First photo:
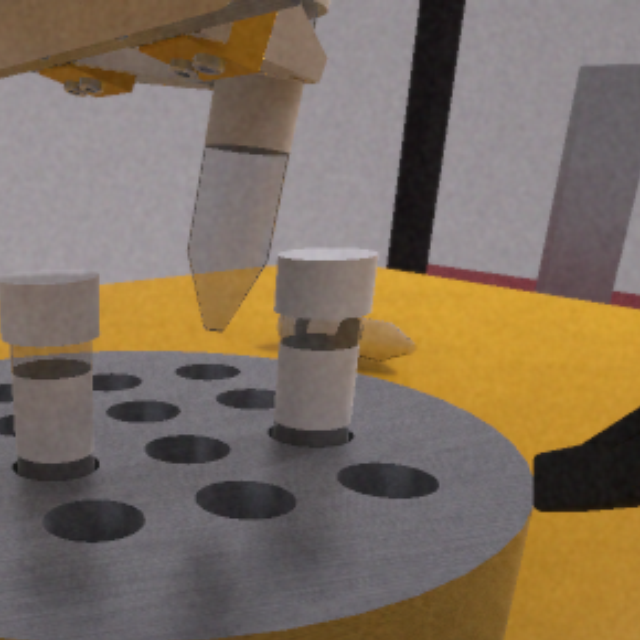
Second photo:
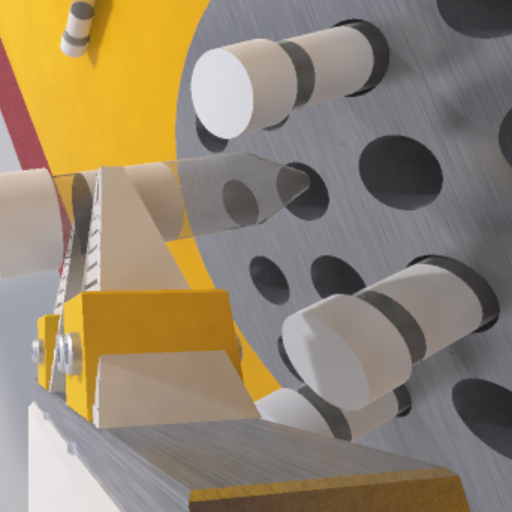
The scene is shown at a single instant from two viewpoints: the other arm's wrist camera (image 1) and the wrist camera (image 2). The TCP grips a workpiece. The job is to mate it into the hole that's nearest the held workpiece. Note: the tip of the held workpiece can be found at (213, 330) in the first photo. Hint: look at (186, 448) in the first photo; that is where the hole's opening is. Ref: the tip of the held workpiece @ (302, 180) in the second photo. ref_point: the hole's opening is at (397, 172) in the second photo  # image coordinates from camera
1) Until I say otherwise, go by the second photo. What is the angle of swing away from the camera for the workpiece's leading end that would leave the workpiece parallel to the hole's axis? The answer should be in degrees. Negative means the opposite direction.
0
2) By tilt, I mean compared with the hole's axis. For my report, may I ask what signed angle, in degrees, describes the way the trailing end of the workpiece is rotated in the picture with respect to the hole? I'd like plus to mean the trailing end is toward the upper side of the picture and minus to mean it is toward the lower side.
+10°
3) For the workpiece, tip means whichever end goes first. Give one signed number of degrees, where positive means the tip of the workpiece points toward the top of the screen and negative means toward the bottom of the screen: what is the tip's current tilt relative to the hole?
-10
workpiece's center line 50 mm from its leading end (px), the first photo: (254, 107)
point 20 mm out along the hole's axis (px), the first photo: (188, 373)
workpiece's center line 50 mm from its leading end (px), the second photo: (129, 206)
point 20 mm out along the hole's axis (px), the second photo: (345, 193)
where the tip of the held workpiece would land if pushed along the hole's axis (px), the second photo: (382, 151)
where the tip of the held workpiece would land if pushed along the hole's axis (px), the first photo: (209, 443)
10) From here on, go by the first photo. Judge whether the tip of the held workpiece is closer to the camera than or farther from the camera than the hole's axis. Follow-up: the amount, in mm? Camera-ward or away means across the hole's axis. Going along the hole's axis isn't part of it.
farther, 4.1 mm
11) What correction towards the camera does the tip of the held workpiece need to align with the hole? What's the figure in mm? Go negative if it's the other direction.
4.1
